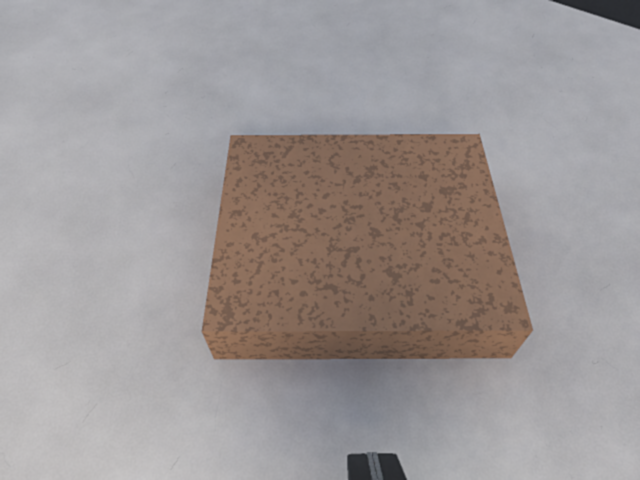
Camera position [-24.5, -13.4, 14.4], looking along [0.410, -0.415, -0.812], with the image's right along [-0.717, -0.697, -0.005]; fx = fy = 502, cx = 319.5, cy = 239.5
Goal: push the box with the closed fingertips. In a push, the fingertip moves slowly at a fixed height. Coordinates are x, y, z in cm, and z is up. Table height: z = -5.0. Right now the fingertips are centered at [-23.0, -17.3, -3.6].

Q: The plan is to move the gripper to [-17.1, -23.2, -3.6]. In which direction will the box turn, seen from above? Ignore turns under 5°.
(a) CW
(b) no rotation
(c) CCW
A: b

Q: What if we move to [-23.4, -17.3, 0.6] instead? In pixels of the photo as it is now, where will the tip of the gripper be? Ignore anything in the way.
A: [393, 433]
